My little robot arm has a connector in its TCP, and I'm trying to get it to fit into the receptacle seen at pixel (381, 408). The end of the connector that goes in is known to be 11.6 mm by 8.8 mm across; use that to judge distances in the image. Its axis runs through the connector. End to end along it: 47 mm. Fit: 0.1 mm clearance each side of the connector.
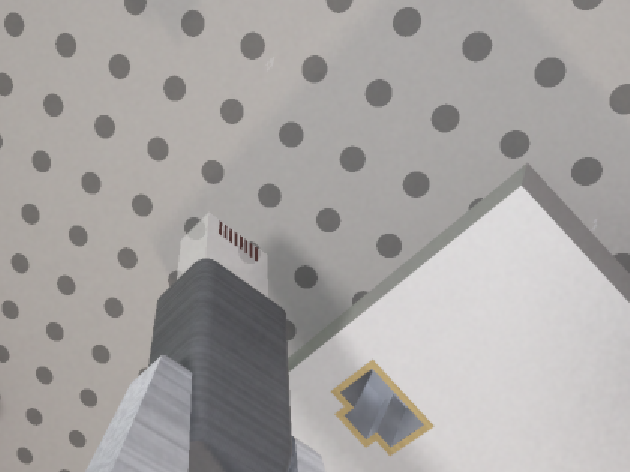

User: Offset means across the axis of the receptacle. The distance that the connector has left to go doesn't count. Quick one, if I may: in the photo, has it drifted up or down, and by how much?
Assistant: Up, 24.2 mm
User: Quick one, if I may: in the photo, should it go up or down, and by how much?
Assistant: Down, 24.2 mm
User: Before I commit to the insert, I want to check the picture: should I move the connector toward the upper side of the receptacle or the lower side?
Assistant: Move it toward the lower side in the picture.
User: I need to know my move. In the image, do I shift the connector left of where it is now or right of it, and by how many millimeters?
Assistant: Right of it, 25.4 mm
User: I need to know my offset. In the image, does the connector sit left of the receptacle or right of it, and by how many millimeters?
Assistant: Left of it, 25.4 mm
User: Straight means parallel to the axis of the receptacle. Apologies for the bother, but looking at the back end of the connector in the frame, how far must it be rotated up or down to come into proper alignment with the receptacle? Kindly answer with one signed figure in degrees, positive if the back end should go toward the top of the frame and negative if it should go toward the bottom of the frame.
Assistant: +18°
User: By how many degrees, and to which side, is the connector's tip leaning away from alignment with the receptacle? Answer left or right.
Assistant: 18 degrees, left
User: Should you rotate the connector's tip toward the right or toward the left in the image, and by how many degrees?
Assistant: Toward the right, 18°
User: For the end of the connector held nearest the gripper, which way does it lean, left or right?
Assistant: right
